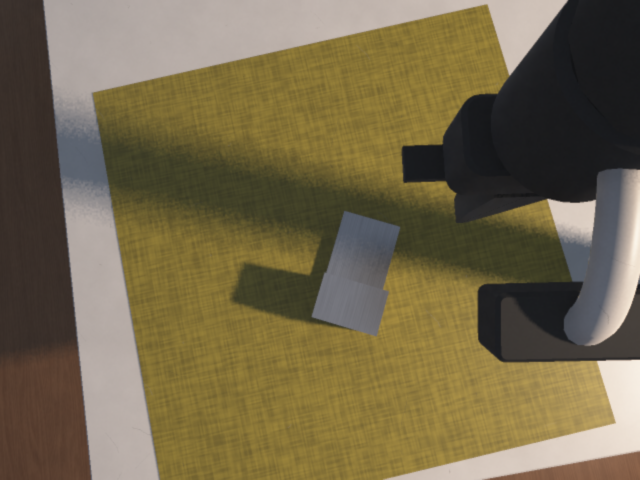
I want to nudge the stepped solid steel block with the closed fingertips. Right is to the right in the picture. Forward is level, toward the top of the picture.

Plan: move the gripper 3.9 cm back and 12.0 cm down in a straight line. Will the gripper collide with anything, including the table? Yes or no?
No
